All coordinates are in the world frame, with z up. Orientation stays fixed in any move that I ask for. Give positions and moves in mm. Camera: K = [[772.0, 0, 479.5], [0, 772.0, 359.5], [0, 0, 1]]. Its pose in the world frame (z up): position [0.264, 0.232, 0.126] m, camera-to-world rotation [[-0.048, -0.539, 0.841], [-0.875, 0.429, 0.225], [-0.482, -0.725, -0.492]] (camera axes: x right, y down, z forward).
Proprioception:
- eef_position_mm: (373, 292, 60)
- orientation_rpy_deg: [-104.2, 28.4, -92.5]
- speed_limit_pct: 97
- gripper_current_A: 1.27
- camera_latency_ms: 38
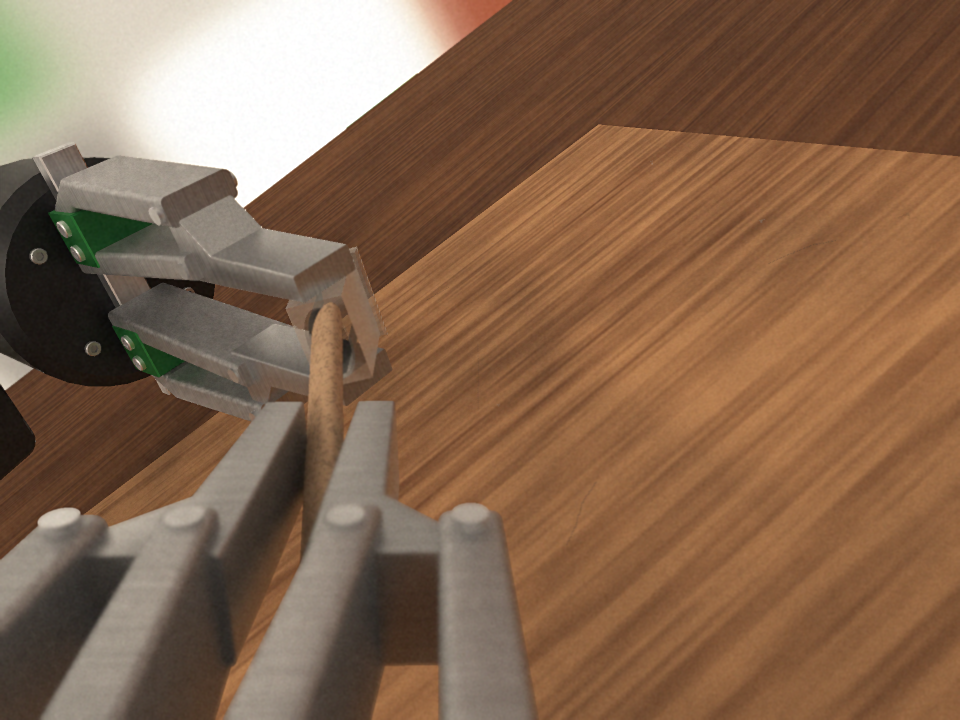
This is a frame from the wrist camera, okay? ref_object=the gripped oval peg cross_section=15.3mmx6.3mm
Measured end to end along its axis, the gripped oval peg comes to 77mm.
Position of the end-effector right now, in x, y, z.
(373, 292, 60)
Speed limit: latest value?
97%
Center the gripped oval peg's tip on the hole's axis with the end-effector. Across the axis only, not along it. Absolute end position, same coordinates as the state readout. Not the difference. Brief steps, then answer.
Now at (373, 292, 60)
Move by (0, 2, -4)
x: 373 + 0 = 373
y: 292 + 2 = 294
z: 60 - 4 = 56
=> (373, 294, 56)
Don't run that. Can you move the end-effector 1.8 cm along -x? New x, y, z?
(355, 292, 60)
